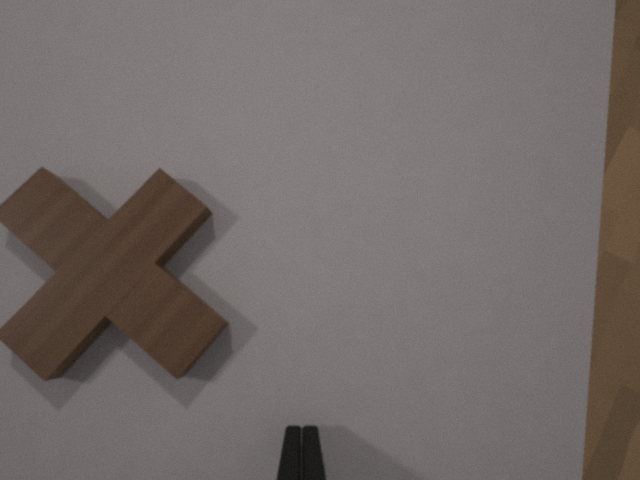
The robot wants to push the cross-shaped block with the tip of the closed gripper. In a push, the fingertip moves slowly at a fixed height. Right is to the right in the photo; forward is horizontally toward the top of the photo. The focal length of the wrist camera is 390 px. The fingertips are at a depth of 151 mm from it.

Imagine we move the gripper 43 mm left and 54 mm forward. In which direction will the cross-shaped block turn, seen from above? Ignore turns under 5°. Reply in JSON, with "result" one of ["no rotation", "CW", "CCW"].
{"result": "CCW"}
